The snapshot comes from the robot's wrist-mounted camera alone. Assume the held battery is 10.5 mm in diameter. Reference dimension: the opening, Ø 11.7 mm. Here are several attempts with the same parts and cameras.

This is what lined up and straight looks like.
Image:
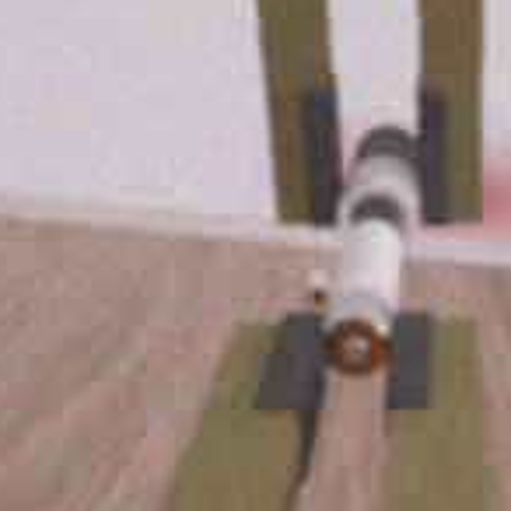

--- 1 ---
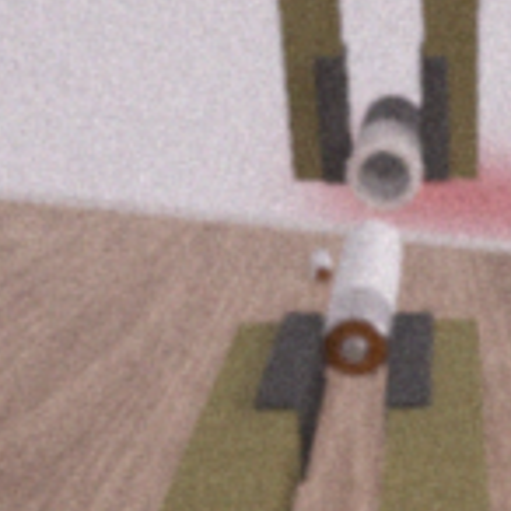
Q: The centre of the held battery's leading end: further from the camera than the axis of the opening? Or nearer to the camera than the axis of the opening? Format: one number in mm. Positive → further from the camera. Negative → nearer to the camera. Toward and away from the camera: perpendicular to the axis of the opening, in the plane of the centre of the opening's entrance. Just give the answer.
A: 1.8

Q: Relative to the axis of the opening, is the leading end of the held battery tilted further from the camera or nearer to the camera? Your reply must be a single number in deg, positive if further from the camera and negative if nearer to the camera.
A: 0.0
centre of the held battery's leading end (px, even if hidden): (372, 246)
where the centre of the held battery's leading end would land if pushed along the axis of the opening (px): (383, 185)
